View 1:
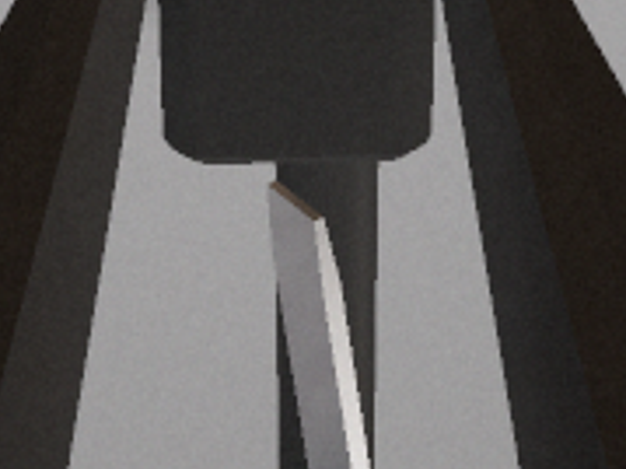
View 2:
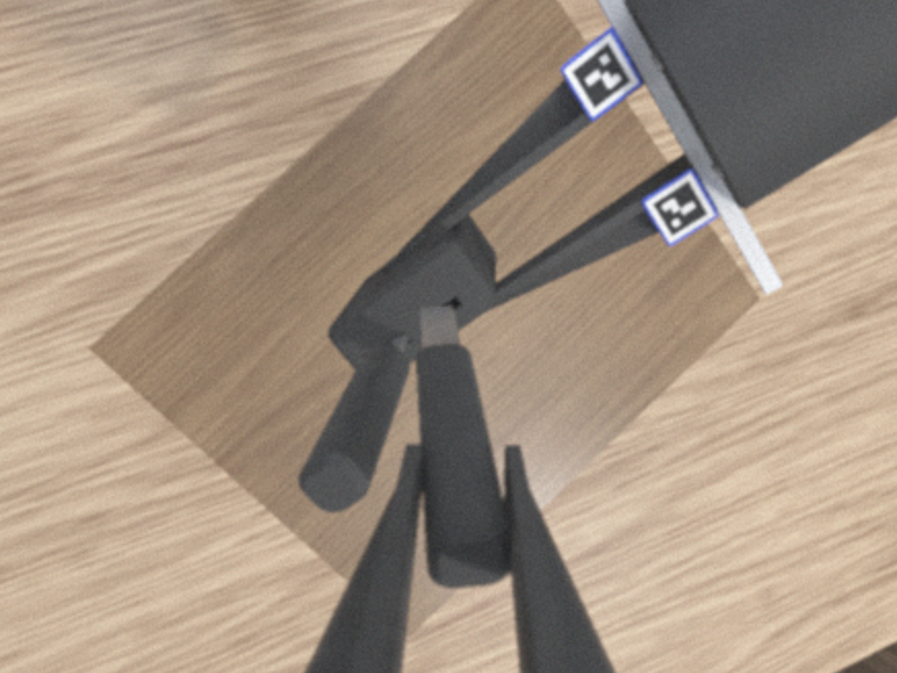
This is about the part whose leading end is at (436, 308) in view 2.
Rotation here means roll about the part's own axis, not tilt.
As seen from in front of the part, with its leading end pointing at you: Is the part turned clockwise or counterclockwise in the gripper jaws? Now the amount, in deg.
Clockwise, 3°
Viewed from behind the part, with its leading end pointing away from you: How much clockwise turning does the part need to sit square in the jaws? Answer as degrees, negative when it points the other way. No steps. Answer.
3
